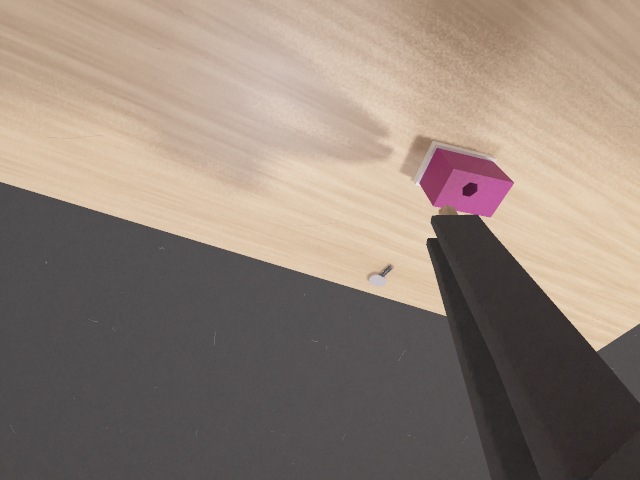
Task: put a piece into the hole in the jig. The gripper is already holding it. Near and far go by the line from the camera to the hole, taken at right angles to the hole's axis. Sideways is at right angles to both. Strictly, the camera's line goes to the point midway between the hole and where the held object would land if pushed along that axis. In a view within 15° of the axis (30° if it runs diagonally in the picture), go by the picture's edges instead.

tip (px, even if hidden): (446,211)
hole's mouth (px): (469,189)
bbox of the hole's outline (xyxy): [462, 182, 477, 196]
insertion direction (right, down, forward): [-0.10, -0.62, 0.78]
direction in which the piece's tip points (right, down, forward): [-0.01, -0.60, 0.80]
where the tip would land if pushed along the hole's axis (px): (433,192)
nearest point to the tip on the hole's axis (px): (484,208)

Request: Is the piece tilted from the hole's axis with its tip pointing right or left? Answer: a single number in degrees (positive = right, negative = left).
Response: 3

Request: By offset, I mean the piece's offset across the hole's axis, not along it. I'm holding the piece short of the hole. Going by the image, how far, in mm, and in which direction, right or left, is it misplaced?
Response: 17.2 mm, left

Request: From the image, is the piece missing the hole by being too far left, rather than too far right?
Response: Yes

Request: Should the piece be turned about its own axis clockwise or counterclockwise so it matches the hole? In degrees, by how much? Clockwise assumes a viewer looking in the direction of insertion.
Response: 1 deg counterclockwise
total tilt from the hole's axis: 6 deg
